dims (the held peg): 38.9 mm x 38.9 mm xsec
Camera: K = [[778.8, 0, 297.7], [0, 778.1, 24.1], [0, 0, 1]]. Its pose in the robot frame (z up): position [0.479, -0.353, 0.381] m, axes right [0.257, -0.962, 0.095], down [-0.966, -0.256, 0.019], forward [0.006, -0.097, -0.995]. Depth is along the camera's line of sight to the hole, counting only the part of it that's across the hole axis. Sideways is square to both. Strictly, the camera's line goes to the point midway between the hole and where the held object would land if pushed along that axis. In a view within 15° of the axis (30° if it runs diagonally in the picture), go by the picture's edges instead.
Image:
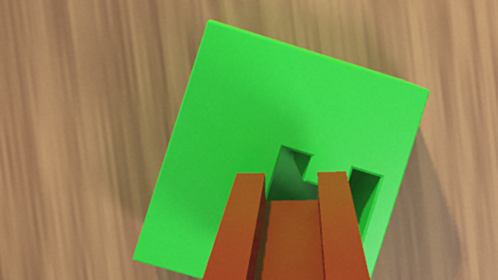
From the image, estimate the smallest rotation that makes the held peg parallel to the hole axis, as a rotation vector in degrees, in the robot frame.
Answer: [5, 4, 0]
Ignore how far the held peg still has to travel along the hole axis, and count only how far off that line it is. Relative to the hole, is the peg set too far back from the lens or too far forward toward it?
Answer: Too far forward toward the lens, 6 mm.
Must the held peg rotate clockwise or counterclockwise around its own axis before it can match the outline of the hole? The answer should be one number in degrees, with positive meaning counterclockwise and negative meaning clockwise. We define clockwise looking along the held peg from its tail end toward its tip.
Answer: -19
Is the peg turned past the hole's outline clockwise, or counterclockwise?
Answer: counterclockwise
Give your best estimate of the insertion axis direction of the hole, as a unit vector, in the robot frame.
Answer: [0.00, 0.00, -1.00]
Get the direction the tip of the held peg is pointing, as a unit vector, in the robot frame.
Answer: [0.07, -0.08, -0.99]
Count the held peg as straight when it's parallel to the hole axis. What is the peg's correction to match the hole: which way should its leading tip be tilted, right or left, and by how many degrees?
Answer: Left, 6 degrees
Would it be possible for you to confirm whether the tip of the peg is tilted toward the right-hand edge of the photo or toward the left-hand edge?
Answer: It is tilted toward the right-hand edge.
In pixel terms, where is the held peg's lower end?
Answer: [292, 226]
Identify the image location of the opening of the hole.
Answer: [316, 212]
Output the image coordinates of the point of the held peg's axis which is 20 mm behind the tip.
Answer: [291, 245]
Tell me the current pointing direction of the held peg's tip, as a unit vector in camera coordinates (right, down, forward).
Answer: [0.00, -0.07, 1.00]
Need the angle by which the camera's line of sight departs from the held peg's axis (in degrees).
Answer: 18
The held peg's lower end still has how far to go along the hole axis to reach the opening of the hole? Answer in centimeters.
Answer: 2.3 cm
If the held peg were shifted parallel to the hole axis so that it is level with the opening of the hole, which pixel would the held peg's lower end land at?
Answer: [287, 209]
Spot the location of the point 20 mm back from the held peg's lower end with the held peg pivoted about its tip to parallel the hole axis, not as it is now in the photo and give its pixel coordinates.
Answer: [297, 242]
